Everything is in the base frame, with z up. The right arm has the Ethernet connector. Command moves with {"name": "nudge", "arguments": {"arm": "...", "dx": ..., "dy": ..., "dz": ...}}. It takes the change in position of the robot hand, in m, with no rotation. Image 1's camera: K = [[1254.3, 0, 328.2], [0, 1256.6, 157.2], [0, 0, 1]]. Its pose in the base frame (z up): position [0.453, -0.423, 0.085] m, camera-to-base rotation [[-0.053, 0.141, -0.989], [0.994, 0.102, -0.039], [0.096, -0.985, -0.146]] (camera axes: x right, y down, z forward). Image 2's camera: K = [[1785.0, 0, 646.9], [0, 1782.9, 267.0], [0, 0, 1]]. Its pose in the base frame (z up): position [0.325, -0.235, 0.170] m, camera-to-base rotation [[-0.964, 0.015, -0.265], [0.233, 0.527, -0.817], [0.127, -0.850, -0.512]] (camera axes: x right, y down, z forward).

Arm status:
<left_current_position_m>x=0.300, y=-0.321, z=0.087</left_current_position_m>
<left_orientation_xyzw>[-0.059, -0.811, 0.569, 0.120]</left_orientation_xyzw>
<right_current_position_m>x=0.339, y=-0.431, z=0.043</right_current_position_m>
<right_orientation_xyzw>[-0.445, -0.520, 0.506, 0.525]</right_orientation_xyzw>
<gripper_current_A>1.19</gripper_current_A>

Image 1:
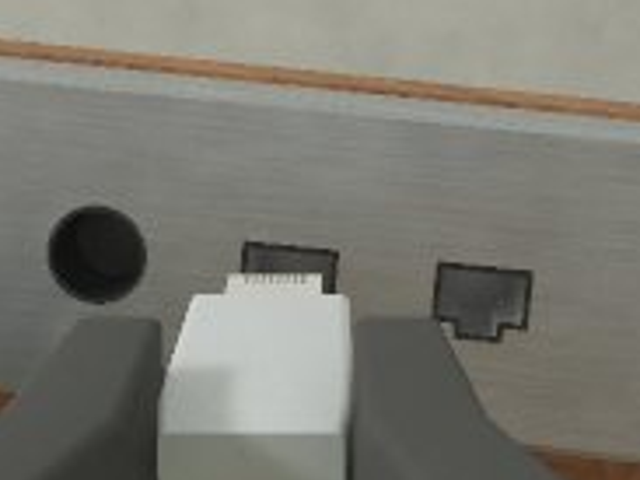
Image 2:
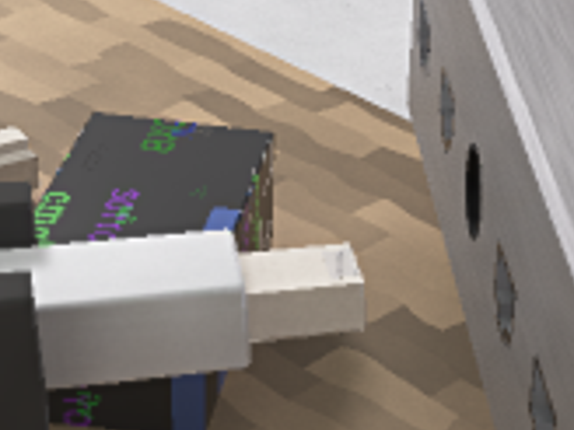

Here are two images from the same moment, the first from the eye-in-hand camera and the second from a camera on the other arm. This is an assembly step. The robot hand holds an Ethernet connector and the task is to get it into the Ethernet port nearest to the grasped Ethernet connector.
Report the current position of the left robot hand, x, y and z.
x=0.300, y=-0.321, z=0.087

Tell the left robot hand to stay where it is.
{"name": "nudge", "arguments": {"arm": "left", "dx": 0.000, "dy": 0.000, "dz": 0.000}}

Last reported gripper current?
1.19 A
